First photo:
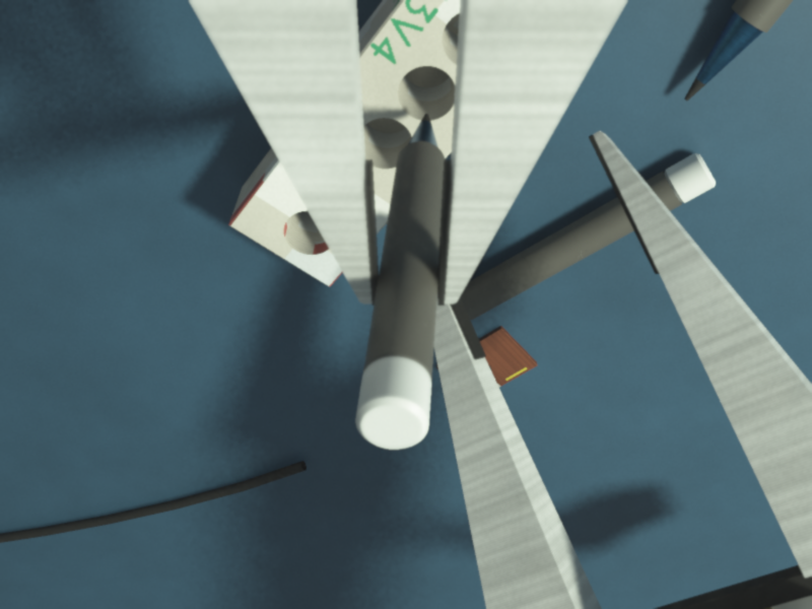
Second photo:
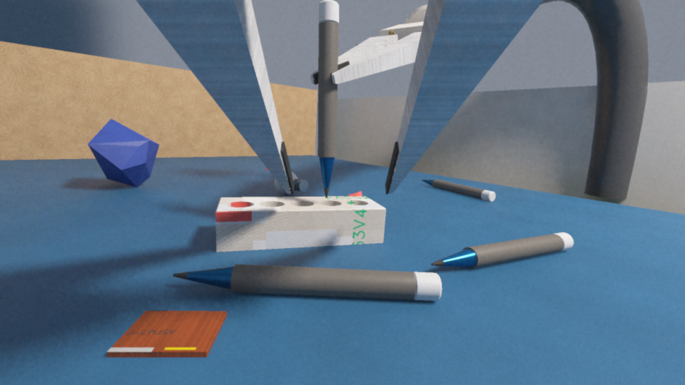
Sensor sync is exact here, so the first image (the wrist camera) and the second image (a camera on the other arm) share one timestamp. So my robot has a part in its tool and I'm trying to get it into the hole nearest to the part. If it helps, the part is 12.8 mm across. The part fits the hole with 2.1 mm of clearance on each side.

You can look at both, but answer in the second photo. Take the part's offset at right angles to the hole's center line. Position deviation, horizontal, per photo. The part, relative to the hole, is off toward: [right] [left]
Left

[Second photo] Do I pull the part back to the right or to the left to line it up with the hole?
right

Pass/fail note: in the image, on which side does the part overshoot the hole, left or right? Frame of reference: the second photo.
Left

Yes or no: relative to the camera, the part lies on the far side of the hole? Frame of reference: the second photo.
No

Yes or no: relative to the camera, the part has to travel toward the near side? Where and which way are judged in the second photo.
No

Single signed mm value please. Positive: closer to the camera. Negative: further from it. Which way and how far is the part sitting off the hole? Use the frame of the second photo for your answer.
3.7

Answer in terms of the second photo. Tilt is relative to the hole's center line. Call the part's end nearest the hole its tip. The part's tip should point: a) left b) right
a

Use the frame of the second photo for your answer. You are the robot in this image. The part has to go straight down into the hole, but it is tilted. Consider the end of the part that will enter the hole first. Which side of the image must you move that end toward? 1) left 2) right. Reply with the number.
1

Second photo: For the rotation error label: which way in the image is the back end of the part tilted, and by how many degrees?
Left, 1.9°
